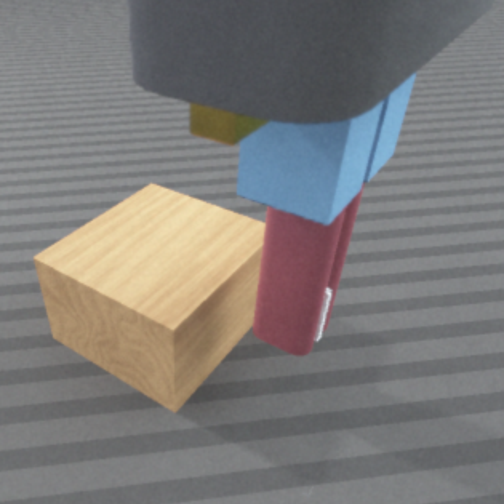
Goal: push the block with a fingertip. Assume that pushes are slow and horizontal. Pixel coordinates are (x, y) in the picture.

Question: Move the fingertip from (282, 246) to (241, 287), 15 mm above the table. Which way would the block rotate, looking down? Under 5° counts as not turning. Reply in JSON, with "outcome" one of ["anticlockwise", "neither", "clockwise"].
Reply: {"outcome": "clockwise"}
